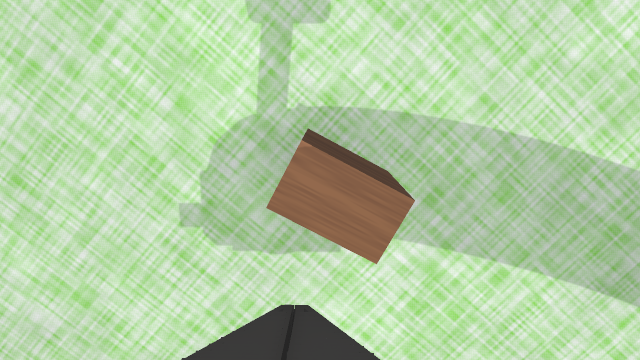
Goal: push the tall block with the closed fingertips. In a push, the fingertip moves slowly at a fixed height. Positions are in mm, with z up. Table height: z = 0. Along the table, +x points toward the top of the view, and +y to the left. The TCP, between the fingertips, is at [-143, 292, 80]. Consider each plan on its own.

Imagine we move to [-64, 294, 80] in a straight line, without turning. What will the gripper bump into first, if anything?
Nothing

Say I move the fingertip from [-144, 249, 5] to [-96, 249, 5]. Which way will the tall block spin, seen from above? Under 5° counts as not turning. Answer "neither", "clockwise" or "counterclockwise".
counterclockwise
